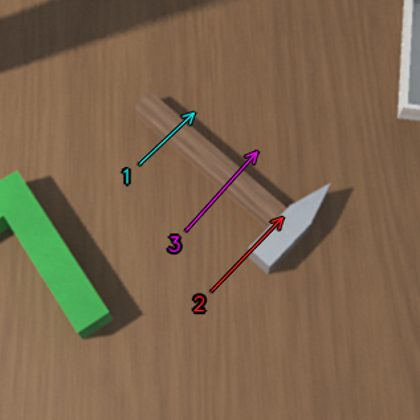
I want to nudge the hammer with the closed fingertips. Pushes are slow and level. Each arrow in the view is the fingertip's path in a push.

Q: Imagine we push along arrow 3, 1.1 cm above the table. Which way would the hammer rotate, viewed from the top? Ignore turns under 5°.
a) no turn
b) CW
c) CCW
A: b
